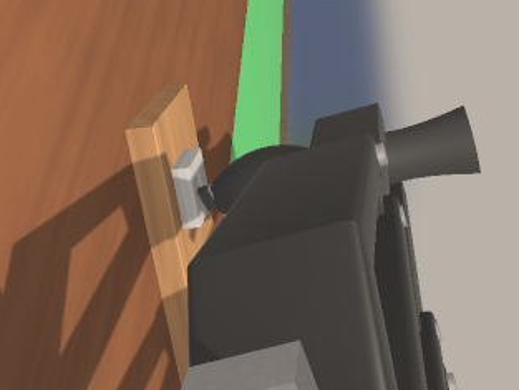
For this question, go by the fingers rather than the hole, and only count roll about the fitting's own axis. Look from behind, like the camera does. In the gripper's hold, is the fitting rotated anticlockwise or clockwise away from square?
It's rotated anticlockwise by 21 degrees.

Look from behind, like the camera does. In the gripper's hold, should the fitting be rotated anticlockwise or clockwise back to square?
It should be rotated clockwise by 21 degrees.

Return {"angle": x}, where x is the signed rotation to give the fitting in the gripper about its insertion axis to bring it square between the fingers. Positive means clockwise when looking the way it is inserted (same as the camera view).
{"angle": 21}

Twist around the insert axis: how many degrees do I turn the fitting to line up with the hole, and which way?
21°, clockwise

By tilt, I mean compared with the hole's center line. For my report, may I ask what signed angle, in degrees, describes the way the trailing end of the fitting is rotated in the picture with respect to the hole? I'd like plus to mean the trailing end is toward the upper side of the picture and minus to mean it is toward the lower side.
+7°

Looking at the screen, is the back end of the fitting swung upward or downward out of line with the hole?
upward

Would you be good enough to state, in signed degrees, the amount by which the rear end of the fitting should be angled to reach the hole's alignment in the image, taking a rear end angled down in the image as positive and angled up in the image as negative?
+7°

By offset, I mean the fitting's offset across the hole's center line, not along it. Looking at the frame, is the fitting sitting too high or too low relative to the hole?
Too low

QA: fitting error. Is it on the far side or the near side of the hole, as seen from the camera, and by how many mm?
Near side, 3.3 mm

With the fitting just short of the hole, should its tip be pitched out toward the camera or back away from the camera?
Out toward the camera

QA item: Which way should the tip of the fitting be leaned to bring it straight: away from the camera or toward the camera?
The tip should be leaned 4° toward the camera.
